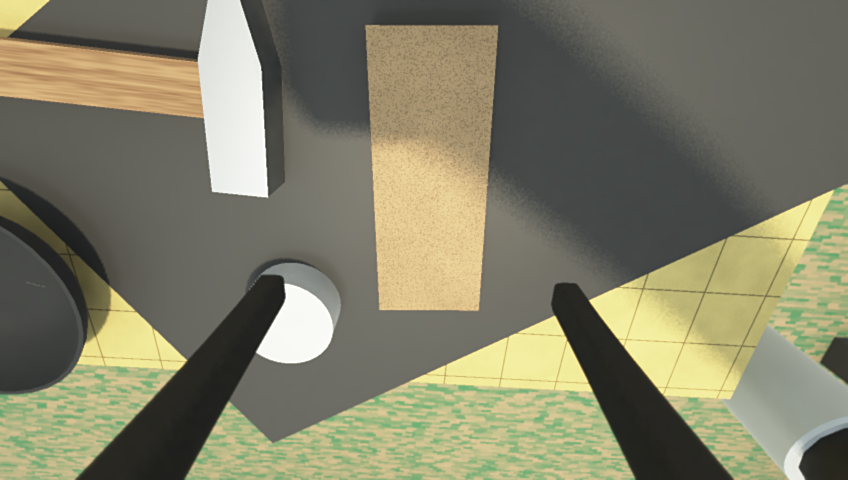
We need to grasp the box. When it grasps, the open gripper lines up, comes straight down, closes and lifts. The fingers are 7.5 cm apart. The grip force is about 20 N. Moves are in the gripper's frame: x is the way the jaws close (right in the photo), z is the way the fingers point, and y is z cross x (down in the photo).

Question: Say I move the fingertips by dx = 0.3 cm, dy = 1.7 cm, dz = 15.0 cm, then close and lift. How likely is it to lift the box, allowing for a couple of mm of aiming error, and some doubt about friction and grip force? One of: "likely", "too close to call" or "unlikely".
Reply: too close to call

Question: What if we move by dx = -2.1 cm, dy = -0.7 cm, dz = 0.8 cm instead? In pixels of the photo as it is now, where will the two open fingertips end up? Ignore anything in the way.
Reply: [218, 251] and [475, 258]

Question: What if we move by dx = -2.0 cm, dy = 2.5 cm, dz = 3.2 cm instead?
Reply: [266, 299] and [464, 304]

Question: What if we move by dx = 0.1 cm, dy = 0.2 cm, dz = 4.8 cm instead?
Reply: [327, 229] and [519, 234]

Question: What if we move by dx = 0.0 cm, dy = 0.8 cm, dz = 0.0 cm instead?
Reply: [288, 311] and [548, 318]

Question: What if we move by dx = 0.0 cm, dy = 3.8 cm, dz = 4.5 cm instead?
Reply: [329, 311] and [507, 316]

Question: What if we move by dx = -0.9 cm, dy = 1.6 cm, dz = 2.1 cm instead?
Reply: [283, 295] and [501, 301]
